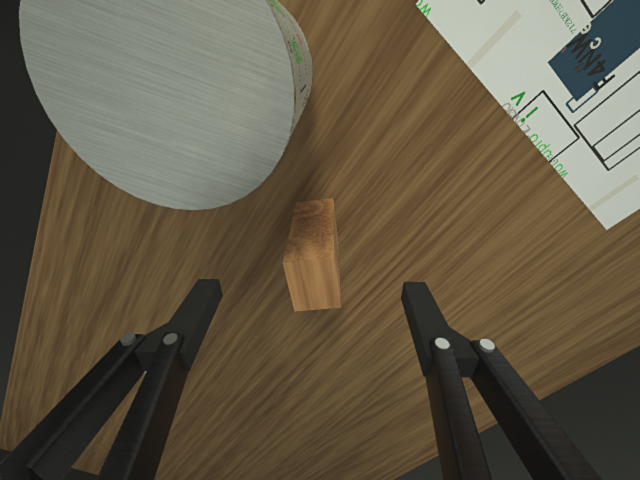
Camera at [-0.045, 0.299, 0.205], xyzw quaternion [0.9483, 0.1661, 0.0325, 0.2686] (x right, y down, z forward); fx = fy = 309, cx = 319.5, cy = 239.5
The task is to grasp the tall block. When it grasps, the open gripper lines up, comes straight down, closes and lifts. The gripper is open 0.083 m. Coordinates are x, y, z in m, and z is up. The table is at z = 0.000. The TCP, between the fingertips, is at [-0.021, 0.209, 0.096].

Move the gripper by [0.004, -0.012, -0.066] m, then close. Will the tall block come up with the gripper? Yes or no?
Yes

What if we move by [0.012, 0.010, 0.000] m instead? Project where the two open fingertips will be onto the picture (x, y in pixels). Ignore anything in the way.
[251, 278] and [437, 281]

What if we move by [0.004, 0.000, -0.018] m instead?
[238, 267] and [401, 269]

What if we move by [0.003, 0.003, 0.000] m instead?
[229, 285] and [411, 288]

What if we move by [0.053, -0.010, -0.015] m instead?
[323, 308] and [477, 311]
